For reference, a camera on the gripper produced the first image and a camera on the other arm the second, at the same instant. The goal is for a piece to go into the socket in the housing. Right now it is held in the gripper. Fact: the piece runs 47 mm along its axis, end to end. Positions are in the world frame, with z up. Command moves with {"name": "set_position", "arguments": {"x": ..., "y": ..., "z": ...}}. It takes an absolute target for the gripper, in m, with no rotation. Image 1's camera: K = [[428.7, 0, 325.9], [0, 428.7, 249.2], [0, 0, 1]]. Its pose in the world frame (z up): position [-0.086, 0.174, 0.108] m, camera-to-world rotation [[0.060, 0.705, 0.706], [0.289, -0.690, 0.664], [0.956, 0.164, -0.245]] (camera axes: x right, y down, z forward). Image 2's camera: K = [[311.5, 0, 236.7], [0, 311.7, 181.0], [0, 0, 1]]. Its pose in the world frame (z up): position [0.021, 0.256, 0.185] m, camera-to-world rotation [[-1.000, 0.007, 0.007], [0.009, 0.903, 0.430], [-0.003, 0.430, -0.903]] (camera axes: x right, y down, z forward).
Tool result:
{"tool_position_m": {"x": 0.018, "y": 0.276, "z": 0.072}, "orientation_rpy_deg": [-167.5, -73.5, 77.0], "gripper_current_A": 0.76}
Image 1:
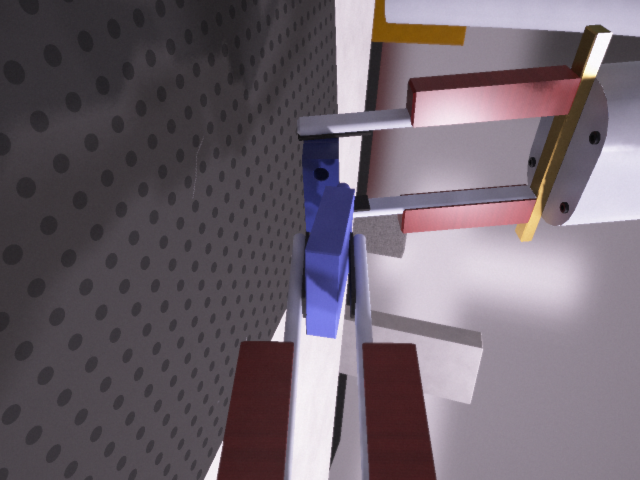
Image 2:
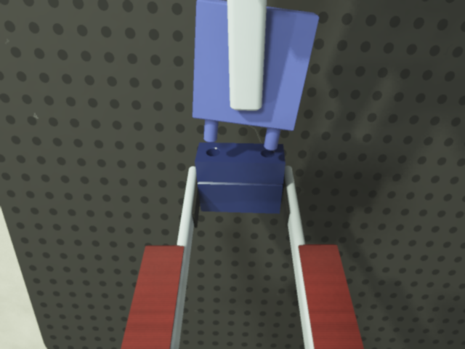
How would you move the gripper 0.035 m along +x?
{"name": "set_position", "arguments": {"x": 0.053, "y": 0.276, "z": 0.072}}
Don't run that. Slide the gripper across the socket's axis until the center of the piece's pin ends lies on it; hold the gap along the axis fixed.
{"name": "set_position", "arguments": {"x": 0.018, "y": 0.274, "z": 0.064}}
